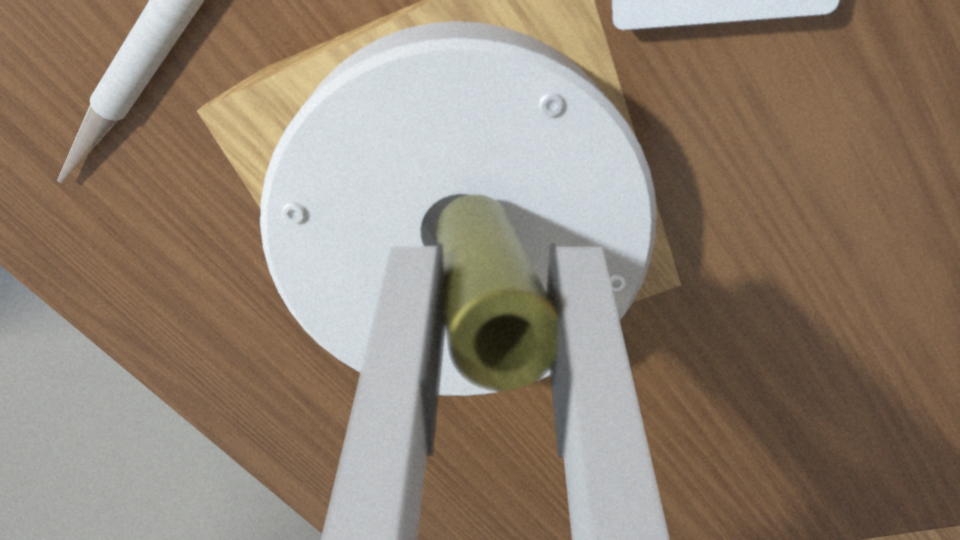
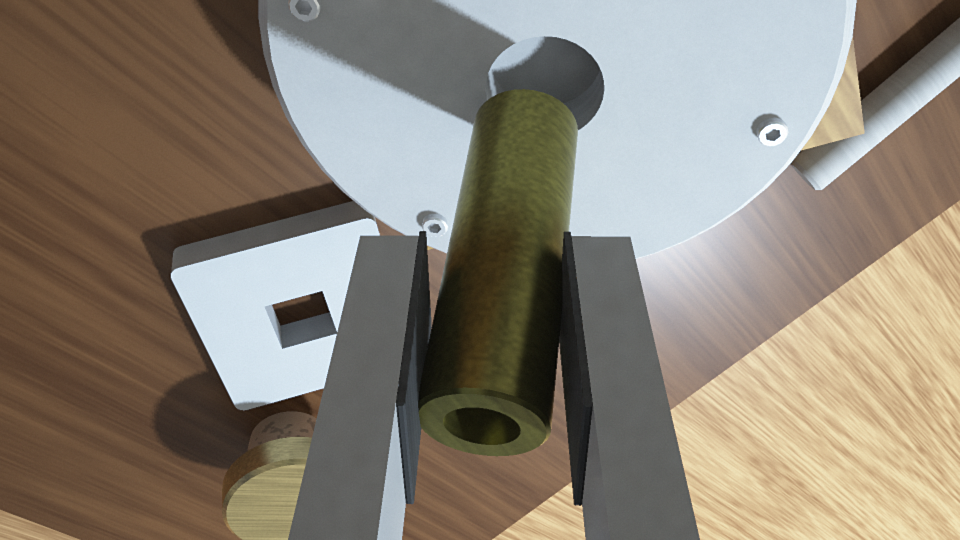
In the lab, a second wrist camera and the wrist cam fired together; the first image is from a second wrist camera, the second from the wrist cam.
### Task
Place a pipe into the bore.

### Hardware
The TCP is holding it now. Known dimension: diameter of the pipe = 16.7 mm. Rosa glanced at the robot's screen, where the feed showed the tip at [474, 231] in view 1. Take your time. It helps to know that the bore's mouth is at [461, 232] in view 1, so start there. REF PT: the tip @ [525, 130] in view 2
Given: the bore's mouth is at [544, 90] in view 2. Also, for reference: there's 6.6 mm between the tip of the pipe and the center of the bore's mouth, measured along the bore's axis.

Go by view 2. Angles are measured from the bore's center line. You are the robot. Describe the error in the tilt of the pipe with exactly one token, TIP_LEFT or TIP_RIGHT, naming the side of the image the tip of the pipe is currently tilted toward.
TIP_RIGHT

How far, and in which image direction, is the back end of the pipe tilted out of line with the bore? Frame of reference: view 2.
4° to the left

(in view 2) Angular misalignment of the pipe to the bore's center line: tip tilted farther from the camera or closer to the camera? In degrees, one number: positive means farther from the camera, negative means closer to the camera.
-8

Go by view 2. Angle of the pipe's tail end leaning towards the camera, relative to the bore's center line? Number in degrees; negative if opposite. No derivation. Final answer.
-8

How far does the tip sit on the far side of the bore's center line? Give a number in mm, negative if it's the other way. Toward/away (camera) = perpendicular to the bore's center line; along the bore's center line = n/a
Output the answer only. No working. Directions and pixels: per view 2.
3

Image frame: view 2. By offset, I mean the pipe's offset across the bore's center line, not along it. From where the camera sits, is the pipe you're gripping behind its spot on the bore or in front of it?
Behind

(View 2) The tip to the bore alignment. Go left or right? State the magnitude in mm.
Right, 3 mm

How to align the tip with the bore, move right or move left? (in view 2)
Right
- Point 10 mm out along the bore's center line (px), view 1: [462, 252]
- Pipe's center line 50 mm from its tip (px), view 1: [503, 334]
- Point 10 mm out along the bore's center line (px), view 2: [543, 125]
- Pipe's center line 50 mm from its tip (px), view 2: [484, 406]
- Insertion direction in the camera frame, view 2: [0.07, -0.69, 0.72]
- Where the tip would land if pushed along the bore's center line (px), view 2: [526, 107]
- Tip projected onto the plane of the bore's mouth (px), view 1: [473, 218]

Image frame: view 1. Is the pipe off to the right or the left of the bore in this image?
The right

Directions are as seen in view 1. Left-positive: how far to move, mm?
3 mm
